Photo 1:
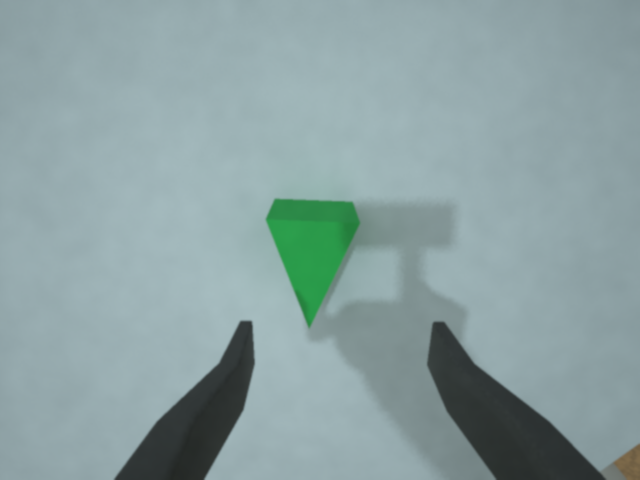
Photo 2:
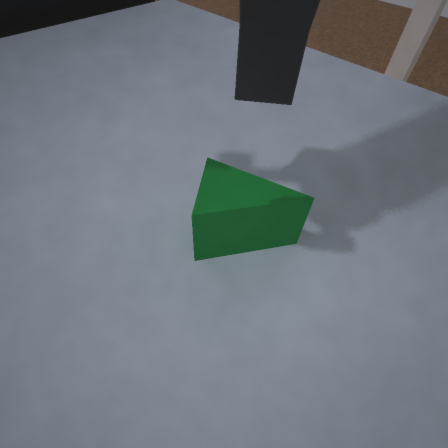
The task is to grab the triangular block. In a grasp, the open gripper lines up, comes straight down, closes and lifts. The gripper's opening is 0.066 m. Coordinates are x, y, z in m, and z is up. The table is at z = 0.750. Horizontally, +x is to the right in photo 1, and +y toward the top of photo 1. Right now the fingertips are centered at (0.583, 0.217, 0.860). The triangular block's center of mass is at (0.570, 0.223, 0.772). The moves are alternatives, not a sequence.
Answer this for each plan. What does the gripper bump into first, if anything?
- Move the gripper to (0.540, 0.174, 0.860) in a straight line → Nothing
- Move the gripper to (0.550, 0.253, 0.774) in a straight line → The triangular block
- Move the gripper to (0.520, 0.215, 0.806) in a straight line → Nothing
